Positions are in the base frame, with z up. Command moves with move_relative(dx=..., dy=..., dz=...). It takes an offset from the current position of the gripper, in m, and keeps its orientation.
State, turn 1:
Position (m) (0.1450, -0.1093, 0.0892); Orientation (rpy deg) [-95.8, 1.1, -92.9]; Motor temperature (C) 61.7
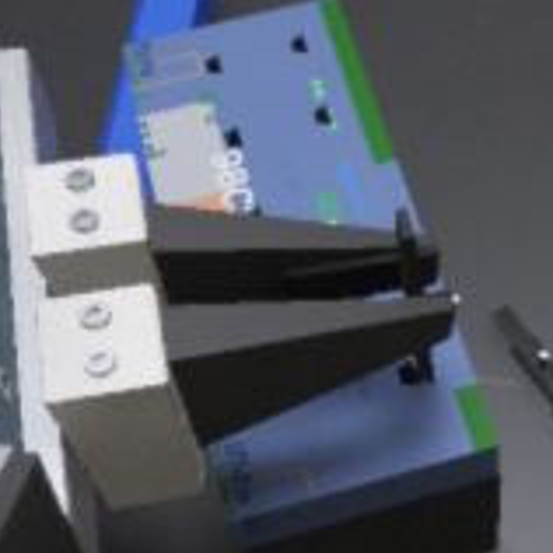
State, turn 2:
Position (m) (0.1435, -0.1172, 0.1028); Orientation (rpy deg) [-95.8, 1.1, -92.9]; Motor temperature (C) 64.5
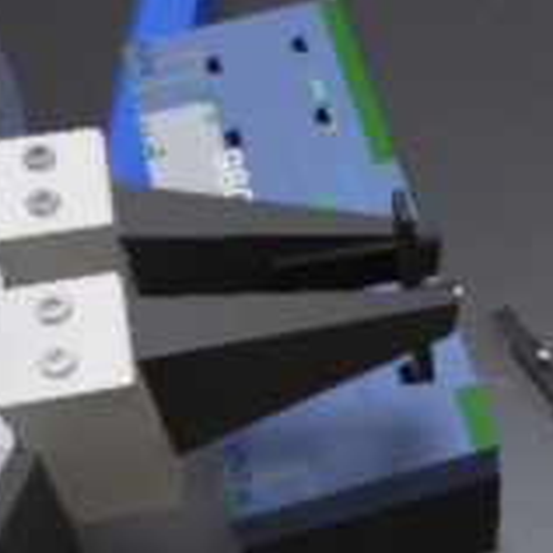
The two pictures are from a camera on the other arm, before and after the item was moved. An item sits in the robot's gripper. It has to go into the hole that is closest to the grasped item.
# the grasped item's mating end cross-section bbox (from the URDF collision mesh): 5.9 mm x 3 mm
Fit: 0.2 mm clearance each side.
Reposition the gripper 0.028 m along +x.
move_relative(dx=0.0280, dy=0.0000, dz=0.0000)
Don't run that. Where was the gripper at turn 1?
(0.1450, -0.1093, 0.0892)
